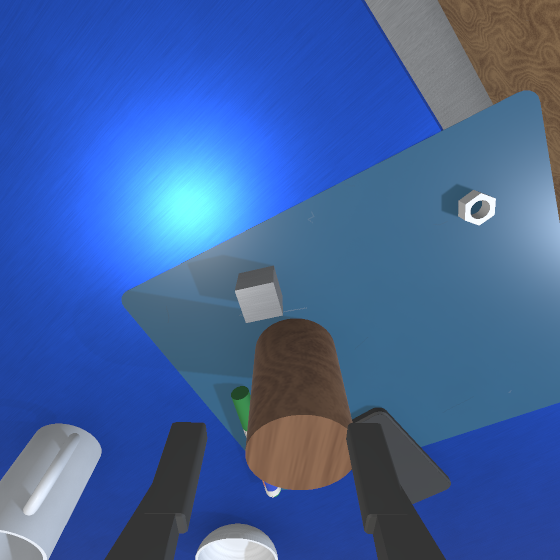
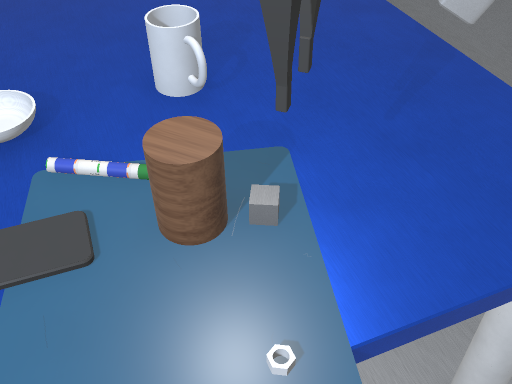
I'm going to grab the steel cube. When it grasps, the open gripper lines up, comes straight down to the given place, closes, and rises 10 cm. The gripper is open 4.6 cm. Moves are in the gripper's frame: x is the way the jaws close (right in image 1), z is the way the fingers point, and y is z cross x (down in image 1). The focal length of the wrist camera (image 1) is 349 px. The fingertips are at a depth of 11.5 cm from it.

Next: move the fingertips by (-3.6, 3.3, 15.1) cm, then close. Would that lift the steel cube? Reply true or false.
false

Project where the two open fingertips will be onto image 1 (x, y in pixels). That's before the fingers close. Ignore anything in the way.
(199, 293) and (260, 293)

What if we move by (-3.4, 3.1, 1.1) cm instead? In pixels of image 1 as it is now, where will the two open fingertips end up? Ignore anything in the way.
(131, 460) and (247, 461)

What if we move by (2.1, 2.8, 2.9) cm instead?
(272, 420) and (377, 421)

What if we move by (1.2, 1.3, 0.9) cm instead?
(246, 434) and (371, 435)

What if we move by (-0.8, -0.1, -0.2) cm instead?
(182, 434) and (324, 435)

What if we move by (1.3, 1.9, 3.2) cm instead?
(254, 400) and (359, 400)

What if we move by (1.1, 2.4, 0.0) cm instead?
(244, 476) and (371, 477)

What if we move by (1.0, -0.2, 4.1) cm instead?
(246, 347) and (353, 347)

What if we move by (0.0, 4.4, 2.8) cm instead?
(226, 445) and (327, 446)
